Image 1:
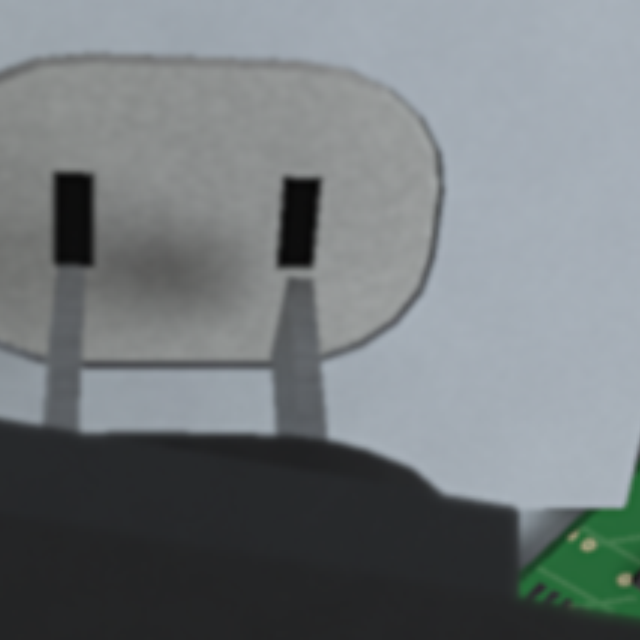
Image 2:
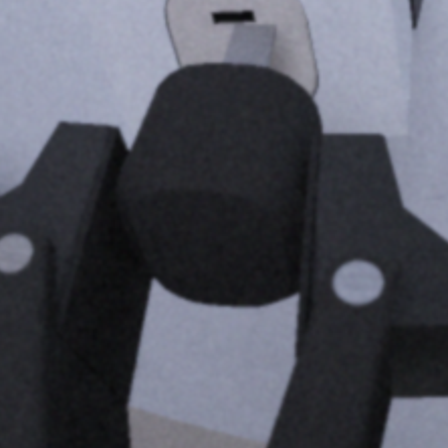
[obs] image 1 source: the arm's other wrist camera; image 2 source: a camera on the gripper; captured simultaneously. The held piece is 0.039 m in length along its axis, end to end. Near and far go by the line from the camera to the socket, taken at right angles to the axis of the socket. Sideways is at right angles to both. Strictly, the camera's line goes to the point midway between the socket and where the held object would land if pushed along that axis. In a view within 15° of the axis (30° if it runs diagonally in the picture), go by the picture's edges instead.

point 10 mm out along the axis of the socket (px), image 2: (227, 89)
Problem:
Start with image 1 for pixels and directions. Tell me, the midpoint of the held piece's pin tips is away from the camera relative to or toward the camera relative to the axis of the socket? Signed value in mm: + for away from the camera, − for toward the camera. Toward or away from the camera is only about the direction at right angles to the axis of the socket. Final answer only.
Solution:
3.7
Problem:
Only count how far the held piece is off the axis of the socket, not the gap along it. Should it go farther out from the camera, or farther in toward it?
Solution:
Farther in toward the camera, 3.7 mm.
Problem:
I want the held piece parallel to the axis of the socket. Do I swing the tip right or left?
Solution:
right
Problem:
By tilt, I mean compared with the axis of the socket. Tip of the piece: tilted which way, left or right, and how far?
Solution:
2° to the left
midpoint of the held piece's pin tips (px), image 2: (260, 61)
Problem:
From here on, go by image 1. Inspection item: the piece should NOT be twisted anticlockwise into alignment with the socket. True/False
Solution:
False
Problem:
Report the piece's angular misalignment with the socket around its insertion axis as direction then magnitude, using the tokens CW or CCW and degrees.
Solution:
CW 5
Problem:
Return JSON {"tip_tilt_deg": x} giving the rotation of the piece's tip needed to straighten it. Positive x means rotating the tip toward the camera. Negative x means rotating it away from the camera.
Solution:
{"tip_tilt_deg": -3}
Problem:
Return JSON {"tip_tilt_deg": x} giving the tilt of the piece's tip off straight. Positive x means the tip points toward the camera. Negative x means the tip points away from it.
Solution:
{"tip_tilt_deg": 3}
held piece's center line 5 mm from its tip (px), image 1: (182, 371)
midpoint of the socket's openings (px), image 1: (187, 221)
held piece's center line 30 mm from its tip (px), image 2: (225, 197)
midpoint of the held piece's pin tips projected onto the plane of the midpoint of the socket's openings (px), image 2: (263, 49)
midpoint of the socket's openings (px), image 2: (241, 49)
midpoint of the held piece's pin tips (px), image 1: (181, 306)
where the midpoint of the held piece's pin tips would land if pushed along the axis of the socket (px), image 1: (183, 270)
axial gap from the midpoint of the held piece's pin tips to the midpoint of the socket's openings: 3.1 mm
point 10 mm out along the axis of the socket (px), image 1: (182, 343)
